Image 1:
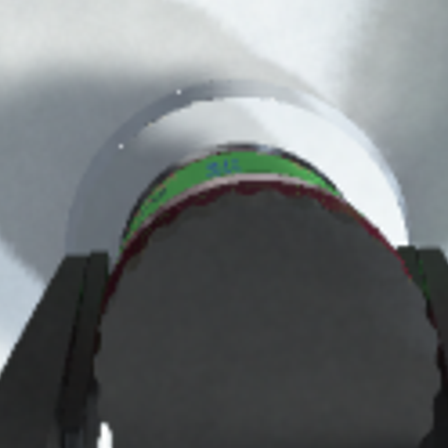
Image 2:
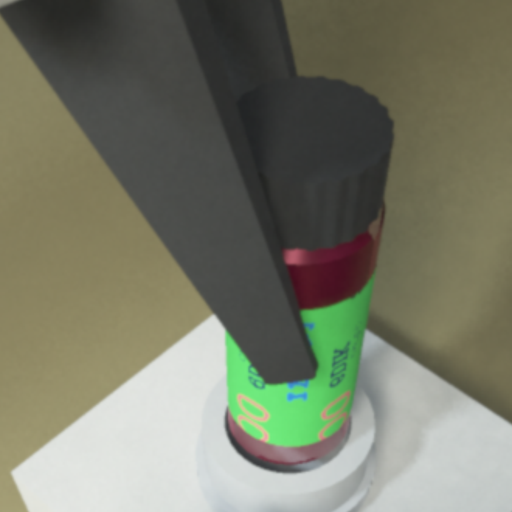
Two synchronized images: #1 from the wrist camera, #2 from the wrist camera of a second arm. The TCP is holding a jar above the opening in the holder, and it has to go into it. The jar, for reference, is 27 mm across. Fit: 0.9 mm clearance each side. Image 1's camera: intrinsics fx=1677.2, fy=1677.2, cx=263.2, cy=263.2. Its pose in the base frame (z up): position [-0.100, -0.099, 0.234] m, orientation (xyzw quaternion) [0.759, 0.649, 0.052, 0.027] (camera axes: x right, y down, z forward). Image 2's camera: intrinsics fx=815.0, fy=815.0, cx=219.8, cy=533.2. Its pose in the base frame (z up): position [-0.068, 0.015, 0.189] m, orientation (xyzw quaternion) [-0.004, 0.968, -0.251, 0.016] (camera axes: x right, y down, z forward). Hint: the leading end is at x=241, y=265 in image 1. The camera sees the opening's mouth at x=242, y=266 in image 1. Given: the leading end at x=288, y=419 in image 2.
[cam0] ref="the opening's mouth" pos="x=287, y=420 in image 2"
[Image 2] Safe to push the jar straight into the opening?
Yes. It's lined up and straight, so guide it straight in.
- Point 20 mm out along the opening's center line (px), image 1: x=248, y=287
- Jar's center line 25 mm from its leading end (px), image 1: x=248, y=293
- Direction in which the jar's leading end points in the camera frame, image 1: [-0.04, -0.11, 0.99]
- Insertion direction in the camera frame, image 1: [-0.04, -0.11, 0.99]
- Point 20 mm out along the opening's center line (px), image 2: x=291, y=361
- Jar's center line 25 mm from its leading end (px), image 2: x=293, y=343
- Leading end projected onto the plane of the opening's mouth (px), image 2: x=288, y=420
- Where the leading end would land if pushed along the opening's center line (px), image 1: x=241, y=265
